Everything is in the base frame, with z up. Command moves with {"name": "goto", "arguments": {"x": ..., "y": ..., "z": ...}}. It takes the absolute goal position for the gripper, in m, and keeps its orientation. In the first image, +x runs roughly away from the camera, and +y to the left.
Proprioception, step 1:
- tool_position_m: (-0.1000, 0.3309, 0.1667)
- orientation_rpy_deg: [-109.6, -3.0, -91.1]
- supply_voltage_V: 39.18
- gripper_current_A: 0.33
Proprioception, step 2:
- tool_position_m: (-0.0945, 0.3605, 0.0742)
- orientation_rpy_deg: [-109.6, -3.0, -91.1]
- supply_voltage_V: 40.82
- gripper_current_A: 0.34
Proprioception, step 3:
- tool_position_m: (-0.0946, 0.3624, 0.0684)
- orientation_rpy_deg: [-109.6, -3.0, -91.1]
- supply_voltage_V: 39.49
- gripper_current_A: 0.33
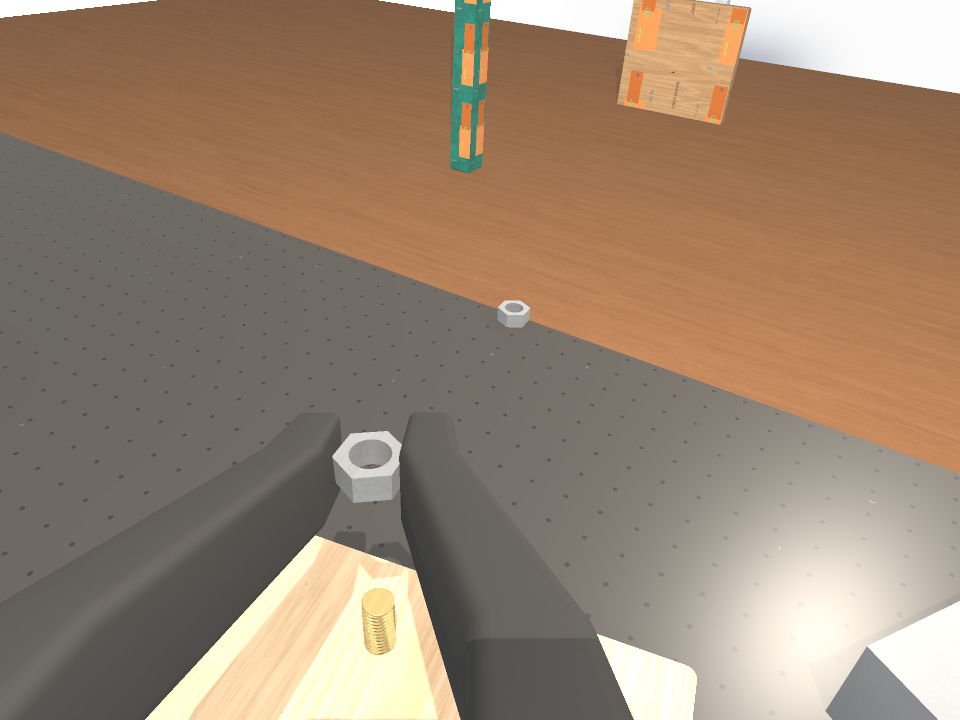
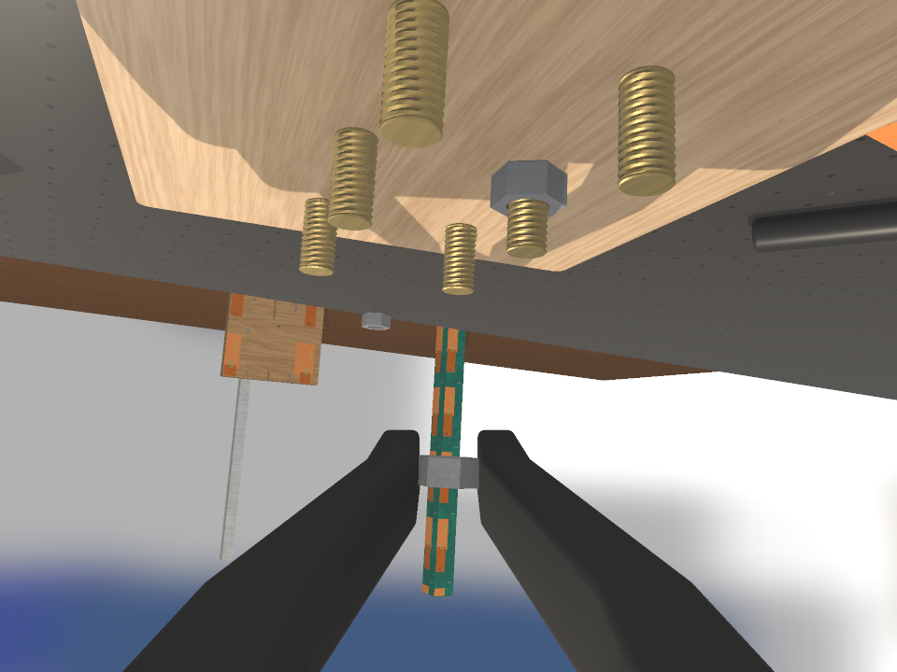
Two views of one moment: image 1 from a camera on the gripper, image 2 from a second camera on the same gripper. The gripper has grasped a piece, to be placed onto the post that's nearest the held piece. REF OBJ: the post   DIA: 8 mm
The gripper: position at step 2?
(-0.0945, 0.3605, 0.0742)
